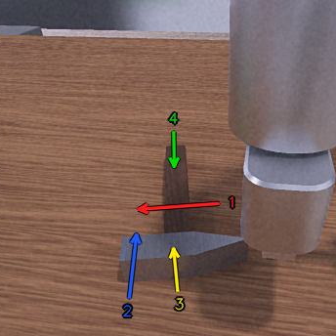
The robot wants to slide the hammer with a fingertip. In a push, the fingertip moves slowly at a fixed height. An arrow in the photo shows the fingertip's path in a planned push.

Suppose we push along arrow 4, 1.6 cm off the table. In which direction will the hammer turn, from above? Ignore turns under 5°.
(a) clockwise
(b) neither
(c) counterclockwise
b
